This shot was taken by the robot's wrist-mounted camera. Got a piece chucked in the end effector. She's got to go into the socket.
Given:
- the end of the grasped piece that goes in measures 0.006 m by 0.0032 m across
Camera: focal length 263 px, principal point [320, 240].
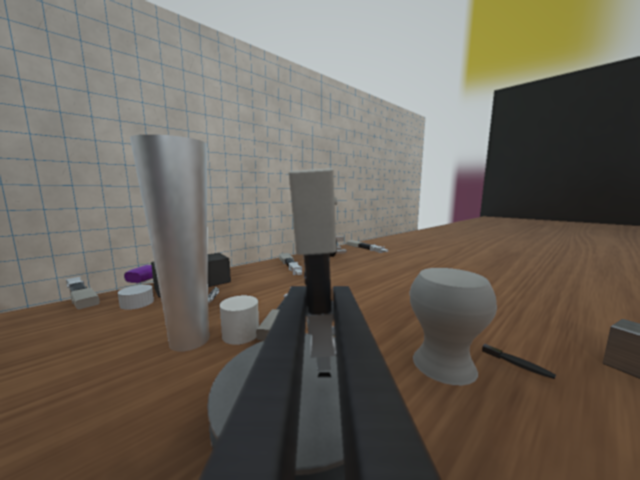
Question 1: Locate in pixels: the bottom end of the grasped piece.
[323, 368]
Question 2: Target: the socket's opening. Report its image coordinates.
[324, 374]
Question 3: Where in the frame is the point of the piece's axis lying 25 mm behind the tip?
[320, 320]
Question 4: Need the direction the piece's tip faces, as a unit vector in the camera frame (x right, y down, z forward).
[0.06, 0.94, 0.33]
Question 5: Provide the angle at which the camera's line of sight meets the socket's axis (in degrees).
52
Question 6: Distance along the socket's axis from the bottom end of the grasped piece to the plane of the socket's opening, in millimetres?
5.1 mm
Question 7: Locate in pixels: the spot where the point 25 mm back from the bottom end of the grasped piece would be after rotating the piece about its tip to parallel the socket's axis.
[324, 315]
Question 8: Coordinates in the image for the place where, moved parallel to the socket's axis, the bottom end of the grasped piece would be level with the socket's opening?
[323, 378]
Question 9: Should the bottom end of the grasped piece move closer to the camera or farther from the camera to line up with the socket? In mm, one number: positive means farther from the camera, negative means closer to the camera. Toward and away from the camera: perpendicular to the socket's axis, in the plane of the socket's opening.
2.2
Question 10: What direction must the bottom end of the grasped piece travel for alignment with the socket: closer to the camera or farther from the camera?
Farther
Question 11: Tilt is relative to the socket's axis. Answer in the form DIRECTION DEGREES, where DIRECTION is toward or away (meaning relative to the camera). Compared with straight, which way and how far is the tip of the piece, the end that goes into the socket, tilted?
away 9
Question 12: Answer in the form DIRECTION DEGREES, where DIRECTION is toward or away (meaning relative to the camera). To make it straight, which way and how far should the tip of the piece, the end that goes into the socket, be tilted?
toward 9
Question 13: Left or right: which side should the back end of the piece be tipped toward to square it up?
Right
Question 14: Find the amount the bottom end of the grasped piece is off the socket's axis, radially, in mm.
2.3
